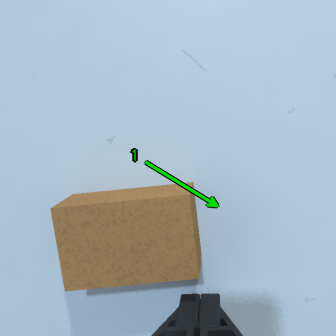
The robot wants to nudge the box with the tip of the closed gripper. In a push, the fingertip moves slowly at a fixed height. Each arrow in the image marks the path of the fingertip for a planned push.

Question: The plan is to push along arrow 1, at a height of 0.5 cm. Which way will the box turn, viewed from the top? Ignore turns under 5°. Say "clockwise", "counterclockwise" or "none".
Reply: clockwise
